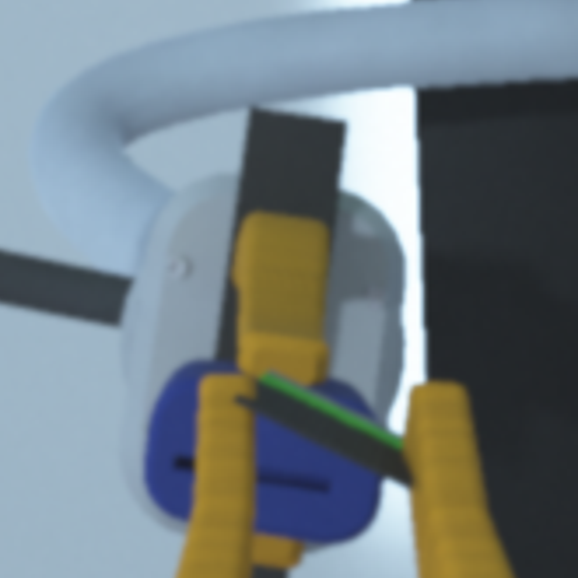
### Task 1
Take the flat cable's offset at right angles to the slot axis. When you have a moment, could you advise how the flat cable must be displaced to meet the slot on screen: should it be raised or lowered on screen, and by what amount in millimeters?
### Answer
Lowered, 9.3 mm
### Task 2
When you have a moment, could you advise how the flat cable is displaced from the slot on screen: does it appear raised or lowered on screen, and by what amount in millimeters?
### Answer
Raised, 9.3 mm
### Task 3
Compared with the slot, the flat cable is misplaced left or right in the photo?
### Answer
Right
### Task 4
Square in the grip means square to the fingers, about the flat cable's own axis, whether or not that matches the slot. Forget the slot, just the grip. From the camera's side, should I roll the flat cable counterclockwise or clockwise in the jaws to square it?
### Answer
counterclockwise
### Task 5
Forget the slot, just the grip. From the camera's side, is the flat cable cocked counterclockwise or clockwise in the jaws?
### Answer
clockwise
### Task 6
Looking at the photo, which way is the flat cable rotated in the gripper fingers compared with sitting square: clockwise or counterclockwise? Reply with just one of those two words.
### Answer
clockwise
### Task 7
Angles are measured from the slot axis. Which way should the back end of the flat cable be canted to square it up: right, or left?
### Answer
It should be canted right.
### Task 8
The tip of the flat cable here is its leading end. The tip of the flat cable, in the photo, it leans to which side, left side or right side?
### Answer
right
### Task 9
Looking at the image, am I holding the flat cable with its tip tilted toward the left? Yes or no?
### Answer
No
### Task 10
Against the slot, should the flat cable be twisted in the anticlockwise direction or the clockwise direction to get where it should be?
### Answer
anticlockwise
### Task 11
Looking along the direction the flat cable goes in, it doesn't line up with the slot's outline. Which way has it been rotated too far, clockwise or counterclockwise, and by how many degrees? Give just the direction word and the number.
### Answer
clockwise 17
